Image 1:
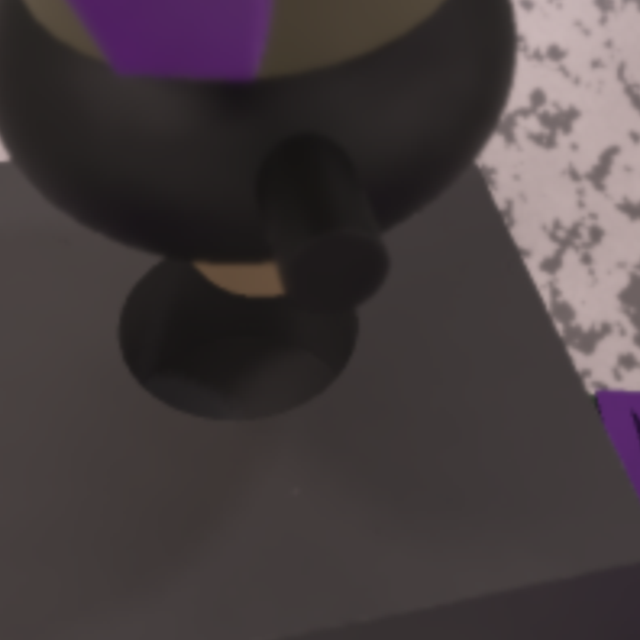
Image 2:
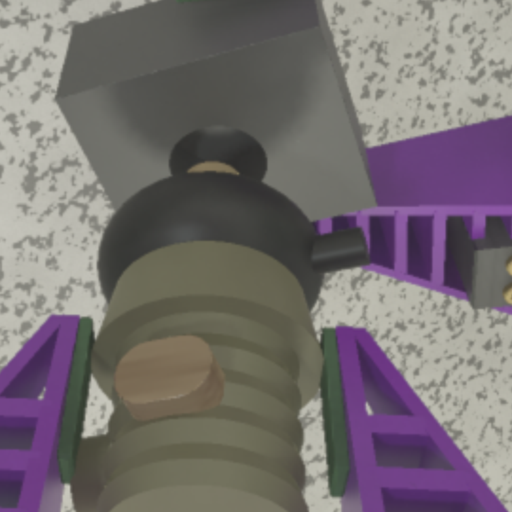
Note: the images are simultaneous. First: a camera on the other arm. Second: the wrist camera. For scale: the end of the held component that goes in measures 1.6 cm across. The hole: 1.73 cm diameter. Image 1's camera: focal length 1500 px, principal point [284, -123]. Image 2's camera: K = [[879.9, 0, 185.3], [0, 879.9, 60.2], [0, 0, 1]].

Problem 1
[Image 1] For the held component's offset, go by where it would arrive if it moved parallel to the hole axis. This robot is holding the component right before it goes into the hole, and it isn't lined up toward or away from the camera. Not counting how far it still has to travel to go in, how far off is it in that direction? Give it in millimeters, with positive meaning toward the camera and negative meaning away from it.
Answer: -1 mm
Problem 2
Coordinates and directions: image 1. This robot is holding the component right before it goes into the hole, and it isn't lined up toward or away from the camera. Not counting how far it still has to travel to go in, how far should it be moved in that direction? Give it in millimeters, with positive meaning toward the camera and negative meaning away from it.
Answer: +1 mm
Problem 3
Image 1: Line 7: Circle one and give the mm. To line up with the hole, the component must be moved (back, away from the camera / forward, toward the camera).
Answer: Forward, toward the camera, 1 mm
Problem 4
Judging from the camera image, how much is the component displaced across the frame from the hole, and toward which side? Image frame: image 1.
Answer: 2 mm toward the right
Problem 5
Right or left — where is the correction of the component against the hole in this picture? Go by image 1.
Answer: Left
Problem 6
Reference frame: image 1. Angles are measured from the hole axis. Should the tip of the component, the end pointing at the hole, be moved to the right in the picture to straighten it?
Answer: No
